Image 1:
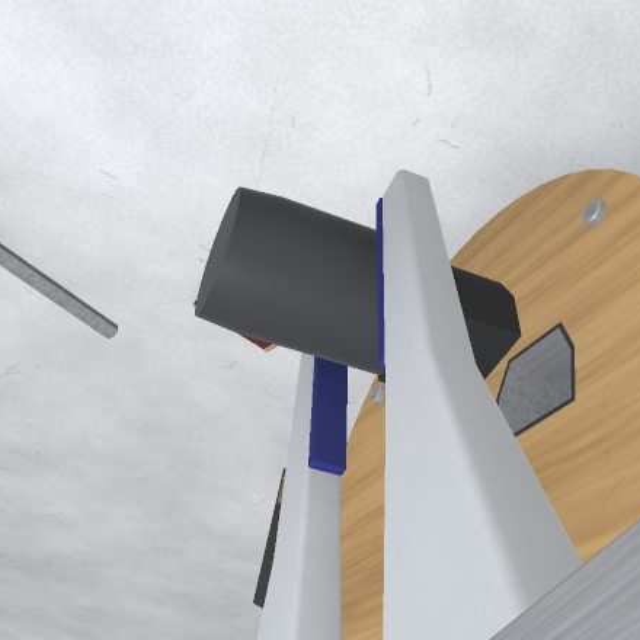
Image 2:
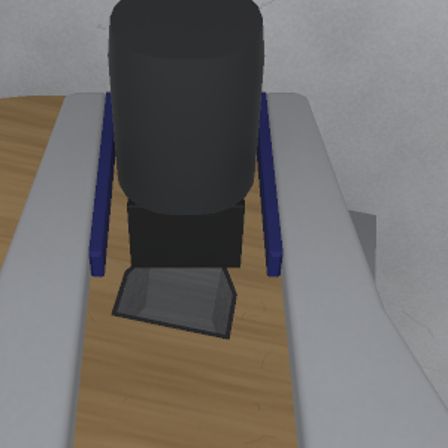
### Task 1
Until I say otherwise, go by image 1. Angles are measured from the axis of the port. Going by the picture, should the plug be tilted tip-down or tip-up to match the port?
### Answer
tip-down
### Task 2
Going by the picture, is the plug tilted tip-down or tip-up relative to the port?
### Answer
tip-up
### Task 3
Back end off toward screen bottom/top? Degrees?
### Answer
Toward screen bottom, 7°
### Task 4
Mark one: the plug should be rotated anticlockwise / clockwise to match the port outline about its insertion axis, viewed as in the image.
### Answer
clockwise
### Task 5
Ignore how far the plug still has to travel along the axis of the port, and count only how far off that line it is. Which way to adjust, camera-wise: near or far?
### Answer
Near.
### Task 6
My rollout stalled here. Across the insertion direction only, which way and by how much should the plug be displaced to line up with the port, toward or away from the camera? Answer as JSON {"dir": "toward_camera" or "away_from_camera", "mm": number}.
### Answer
{"dir": "toward_camera", "mm": 3.3}
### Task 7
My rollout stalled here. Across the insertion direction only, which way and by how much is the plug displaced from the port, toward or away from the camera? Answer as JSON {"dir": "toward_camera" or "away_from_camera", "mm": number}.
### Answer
{"dir": "away_from_camera", "mm": 3.3}
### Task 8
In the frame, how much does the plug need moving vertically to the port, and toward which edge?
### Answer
3.1 mm, toward the bottom edge
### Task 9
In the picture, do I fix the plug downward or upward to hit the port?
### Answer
Fix it downward in the picture.
